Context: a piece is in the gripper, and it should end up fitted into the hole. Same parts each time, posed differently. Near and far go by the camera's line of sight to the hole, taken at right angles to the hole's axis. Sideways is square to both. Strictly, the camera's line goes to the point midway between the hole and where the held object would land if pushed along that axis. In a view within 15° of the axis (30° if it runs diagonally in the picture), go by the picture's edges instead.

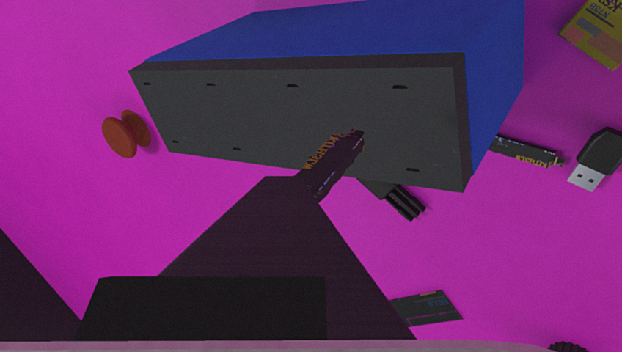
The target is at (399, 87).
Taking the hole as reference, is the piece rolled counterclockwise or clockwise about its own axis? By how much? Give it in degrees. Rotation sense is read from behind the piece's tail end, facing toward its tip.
5 degrees clockwise
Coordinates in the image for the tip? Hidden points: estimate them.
(357, 130)
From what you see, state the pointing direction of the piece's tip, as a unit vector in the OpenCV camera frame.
[0.53, -0.60, 0.60]
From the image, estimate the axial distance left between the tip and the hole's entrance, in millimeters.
26.3

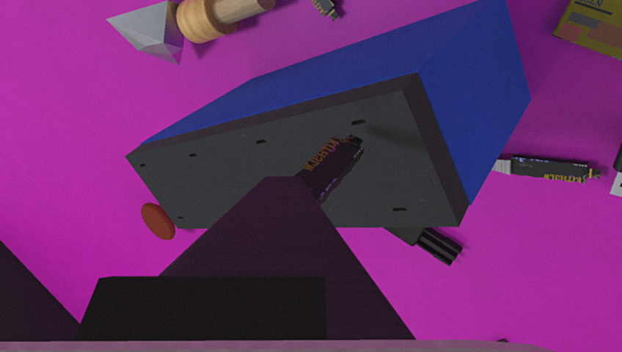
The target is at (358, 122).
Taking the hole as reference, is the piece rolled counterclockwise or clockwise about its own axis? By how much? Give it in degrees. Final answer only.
33 degrees clockwise
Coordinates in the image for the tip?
(356, 137)
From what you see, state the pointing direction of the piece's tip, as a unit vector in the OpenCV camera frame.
[0.52, -0.55, 0.65]
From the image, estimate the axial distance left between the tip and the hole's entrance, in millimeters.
4.2

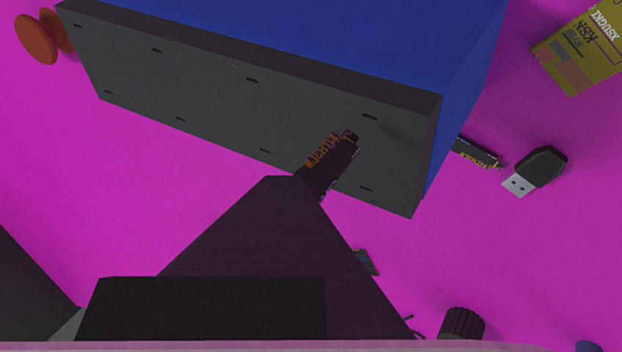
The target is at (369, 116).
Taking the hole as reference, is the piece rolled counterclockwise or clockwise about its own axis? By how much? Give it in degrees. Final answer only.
20 degrees clockwise
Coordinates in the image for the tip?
(353, 133)
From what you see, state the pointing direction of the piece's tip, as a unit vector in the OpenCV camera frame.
[0.50, -0.58, 0.64]
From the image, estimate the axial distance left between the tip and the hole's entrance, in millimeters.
9.0

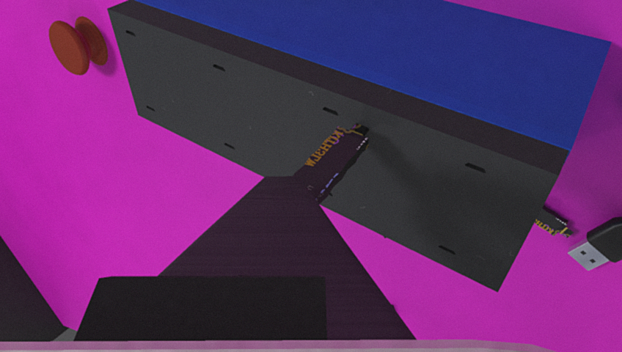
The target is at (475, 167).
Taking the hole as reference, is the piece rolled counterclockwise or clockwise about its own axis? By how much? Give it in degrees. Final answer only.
1 degree counterclockwise
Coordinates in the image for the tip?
(362, 126)
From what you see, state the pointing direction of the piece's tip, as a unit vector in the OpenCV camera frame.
[0.56, -0.63, 0.54]
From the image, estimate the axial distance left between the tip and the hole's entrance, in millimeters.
0.2

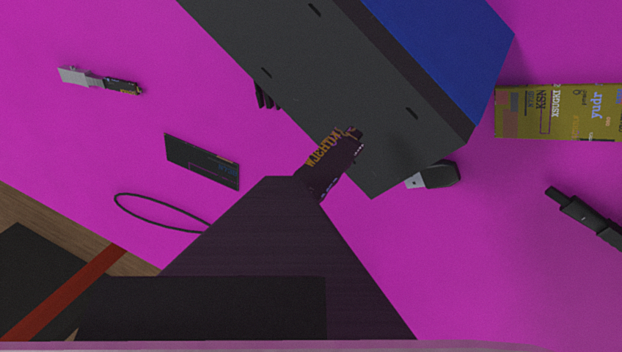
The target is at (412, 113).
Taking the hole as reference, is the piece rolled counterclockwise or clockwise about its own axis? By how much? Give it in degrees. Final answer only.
20 degrees counterclockwise
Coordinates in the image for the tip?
(356, 129)
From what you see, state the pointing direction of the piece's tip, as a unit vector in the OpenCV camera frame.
[0.52, -0.61, 0.60]
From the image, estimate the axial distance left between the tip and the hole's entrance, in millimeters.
19.2
